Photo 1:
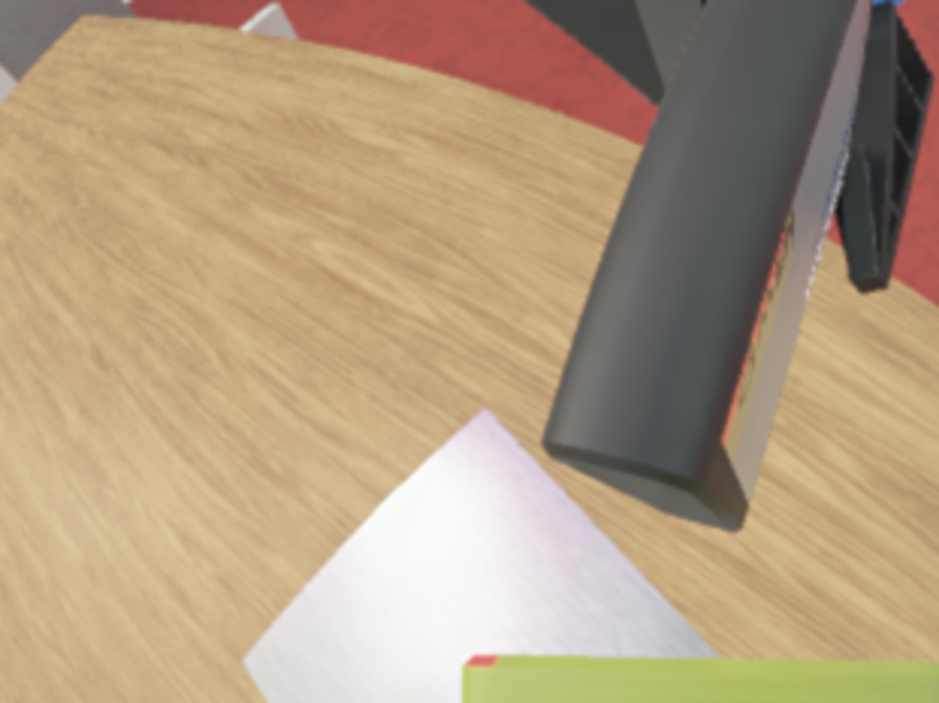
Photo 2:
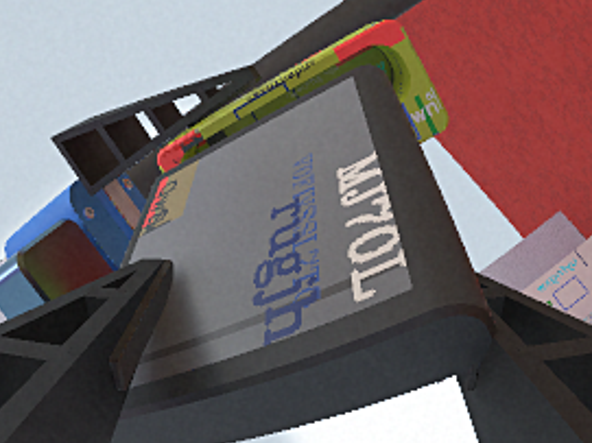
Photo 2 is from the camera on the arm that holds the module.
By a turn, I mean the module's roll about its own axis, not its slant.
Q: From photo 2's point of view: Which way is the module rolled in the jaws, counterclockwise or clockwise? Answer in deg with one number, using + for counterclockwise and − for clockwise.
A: 31
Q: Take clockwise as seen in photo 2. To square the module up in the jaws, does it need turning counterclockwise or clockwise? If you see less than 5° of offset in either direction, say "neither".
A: Clockwise
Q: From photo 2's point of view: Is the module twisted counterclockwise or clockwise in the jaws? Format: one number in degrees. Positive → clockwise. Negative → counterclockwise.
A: -31
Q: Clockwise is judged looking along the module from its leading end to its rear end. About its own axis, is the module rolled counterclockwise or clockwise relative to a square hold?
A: Clockwise
